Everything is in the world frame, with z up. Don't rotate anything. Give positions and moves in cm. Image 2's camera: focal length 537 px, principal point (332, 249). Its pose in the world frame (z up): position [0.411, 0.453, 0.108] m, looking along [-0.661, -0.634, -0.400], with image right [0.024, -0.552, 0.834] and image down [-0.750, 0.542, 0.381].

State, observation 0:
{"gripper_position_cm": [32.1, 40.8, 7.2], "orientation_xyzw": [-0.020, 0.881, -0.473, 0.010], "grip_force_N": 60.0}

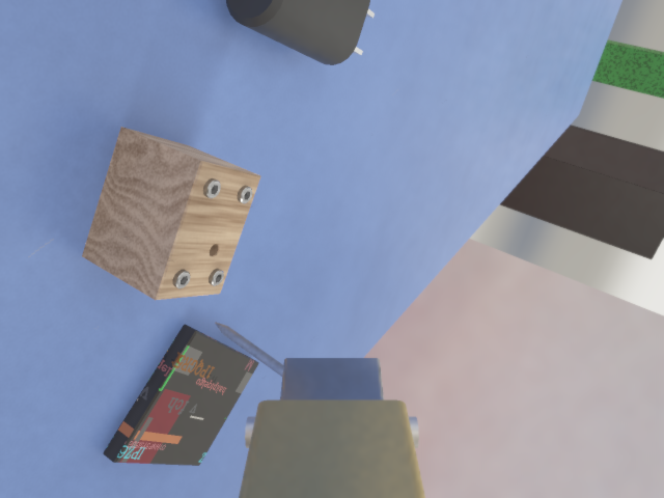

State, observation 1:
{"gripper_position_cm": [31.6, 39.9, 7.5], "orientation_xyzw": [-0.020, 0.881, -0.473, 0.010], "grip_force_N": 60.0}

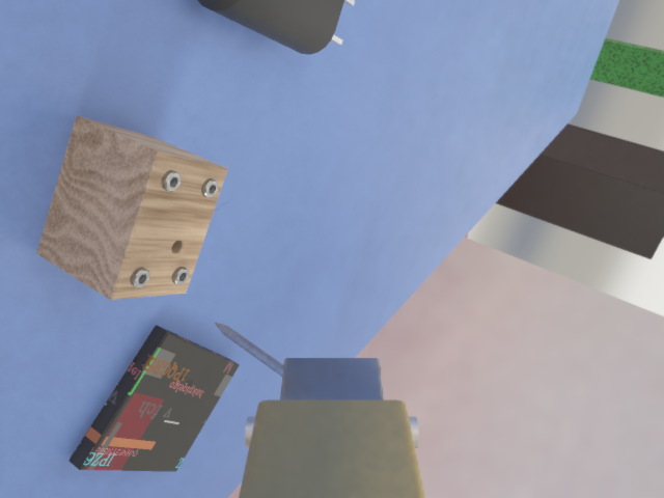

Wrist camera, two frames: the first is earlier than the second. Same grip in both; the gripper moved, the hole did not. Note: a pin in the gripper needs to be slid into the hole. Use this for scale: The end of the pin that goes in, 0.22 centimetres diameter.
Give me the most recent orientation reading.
[-0.020, 0.881, -0.473, 0.010]
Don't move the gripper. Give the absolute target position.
[31.6, 39.9, 7.5]
